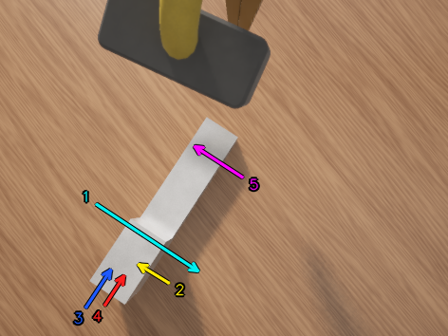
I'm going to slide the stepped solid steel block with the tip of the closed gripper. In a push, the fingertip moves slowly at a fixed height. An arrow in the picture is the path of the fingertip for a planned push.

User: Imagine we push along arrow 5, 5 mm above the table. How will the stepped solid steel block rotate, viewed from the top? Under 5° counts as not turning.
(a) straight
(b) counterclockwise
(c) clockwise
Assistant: b
